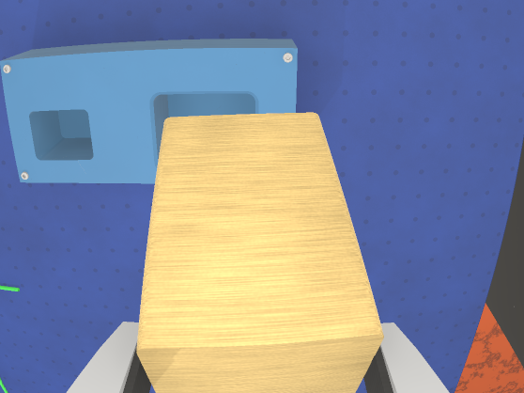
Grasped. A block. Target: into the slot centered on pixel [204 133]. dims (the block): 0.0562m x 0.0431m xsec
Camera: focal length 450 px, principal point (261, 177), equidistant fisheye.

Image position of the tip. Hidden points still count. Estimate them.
(242, 161)

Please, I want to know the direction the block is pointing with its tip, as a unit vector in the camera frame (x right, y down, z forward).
[-0.08, -0.66, 0.74]

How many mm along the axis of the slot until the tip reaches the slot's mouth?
98 mm

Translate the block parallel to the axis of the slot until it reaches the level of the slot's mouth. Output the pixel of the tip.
(248, 98)

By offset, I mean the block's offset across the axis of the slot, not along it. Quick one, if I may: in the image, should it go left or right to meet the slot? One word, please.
left

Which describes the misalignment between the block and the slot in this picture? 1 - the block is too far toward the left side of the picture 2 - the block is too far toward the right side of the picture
2

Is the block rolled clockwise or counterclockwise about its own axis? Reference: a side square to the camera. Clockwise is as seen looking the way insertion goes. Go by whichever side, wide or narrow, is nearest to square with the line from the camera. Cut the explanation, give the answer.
clockwise

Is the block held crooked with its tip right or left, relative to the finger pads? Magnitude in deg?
4.6° left

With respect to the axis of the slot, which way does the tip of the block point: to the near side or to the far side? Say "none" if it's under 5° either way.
near side

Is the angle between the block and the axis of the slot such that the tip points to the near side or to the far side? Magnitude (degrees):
15.8° to the near side

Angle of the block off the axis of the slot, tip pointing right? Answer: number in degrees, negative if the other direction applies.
-8.8

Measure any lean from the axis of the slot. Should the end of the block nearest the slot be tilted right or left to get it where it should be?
right

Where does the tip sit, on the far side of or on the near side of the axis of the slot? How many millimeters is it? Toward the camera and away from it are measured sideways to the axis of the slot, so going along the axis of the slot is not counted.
28 mm to the near side

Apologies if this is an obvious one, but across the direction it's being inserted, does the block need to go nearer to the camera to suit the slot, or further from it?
further
